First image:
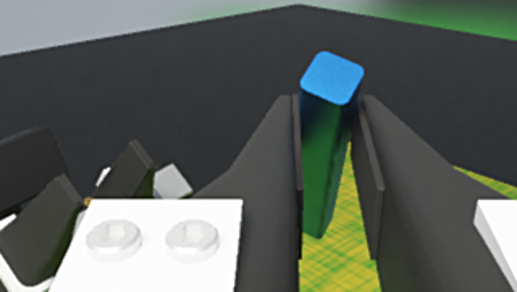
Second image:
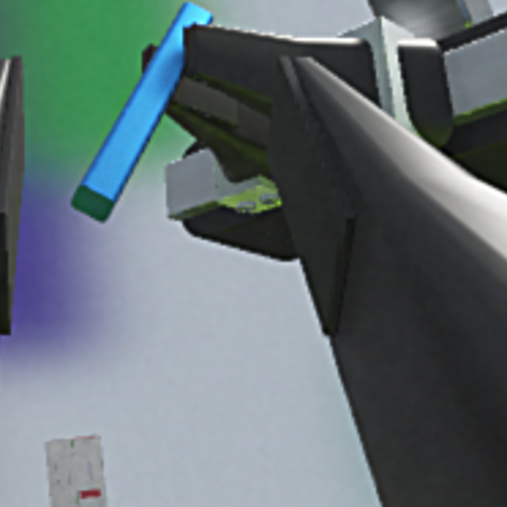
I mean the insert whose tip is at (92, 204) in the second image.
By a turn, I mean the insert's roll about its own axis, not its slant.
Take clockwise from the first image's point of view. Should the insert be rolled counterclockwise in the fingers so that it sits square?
Yes

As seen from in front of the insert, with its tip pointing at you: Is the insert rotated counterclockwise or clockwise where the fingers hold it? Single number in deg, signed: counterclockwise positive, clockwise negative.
+28

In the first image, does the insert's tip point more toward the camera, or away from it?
Away
